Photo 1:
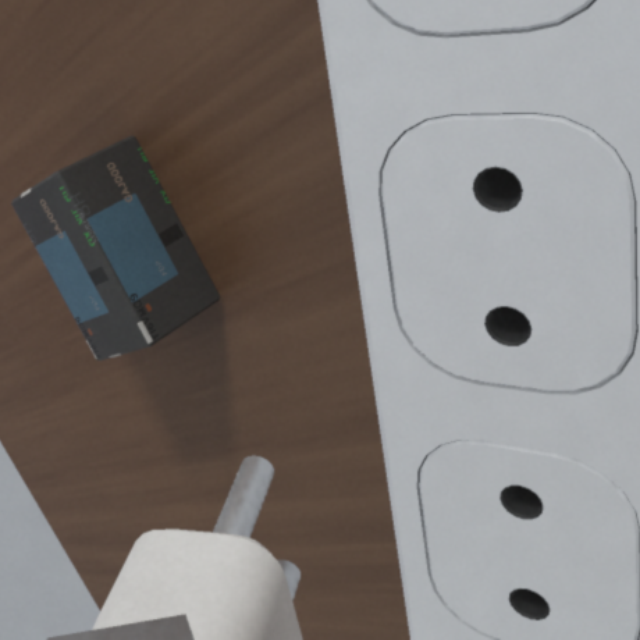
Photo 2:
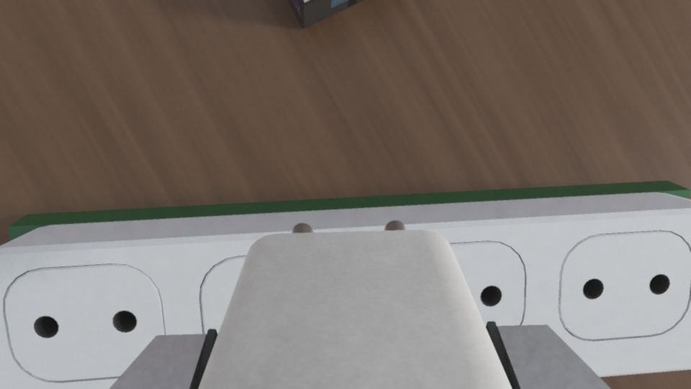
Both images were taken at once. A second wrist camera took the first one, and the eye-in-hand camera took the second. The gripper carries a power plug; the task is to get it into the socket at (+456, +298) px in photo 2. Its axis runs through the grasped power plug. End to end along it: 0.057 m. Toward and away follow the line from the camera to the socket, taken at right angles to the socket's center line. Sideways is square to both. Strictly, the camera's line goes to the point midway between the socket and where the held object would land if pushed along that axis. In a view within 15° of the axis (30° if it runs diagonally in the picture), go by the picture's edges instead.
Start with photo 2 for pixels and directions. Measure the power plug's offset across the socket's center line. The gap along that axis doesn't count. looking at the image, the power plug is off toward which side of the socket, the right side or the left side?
the left side

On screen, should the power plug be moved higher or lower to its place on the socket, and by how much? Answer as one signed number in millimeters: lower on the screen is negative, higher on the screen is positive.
-25 mm

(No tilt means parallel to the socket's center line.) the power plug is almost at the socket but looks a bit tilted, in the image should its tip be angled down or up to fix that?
its tip should be angled down.

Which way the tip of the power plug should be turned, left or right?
It should be turned to the left.
